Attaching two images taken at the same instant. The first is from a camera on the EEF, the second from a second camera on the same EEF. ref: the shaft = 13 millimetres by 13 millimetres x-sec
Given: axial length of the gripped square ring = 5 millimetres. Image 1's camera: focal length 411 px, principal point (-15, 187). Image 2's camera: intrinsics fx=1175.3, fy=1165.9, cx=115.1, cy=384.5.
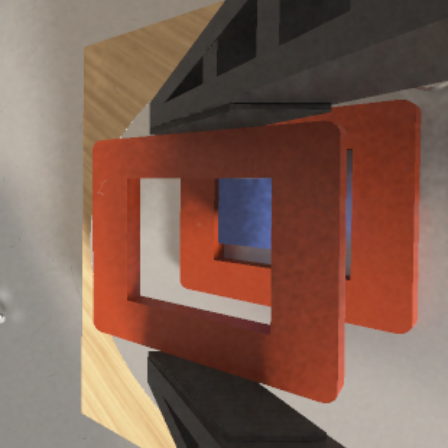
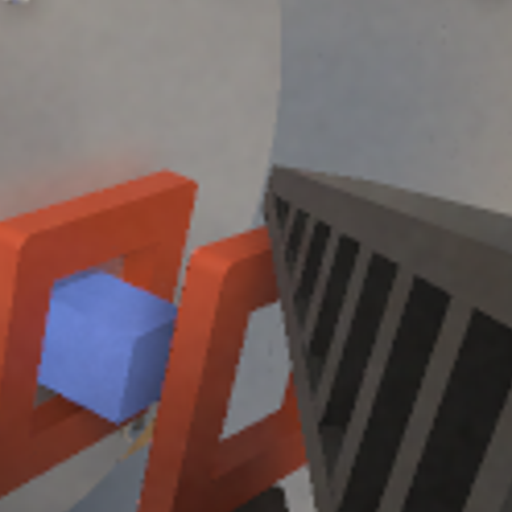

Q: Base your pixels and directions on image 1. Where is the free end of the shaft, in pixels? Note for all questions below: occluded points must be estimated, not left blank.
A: (254, 212)
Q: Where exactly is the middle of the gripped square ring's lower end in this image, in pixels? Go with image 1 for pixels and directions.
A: (202, 243)
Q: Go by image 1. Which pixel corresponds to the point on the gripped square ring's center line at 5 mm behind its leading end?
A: (190, 247)
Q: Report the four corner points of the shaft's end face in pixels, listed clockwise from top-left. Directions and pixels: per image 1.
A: (218, 178), (296, 178), (295, 252), (218, 243)
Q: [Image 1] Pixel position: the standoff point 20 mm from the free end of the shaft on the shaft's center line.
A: (202, 218)
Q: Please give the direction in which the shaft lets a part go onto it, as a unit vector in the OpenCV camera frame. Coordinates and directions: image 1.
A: [0.80, -0.01, 0.59]
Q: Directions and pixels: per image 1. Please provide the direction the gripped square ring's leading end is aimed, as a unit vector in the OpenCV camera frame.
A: [0.76, -0.02, 0.65]
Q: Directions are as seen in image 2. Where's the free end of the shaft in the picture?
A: (153, 367)
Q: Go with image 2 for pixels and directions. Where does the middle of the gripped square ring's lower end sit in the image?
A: (251, 357)
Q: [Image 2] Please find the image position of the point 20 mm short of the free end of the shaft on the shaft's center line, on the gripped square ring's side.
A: (282, 430)
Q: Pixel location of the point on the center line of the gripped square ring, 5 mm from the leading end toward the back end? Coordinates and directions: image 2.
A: (283, 373)
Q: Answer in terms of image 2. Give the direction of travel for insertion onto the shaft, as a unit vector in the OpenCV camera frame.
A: [-0.80, -0.41, 0.45]
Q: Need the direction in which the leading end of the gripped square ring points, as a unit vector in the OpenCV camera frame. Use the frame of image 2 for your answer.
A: [-0.75, -0.42, 0.51]
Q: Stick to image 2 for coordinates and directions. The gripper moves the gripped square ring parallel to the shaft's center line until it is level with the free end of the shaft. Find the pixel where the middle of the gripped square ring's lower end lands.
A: (178, 323)
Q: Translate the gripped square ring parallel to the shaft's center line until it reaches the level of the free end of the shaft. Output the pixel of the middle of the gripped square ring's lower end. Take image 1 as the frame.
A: (230, 238)
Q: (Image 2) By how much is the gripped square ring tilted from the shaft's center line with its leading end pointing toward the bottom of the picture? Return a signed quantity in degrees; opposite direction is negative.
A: -1
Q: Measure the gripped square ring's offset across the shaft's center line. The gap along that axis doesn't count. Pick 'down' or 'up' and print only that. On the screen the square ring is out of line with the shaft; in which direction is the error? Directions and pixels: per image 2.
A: up
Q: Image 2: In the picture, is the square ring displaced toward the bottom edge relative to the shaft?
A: No
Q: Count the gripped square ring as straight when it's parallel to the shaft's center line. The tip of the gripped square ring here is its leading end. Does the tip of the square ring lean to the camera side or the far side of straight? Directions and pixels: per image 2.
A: It leans to the far side, by 4°.
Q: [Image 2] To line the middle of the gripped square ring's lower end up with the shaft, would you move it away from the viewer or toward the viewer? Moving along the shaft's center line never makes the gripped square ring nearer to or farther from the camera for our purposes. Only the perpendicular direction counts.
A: toward
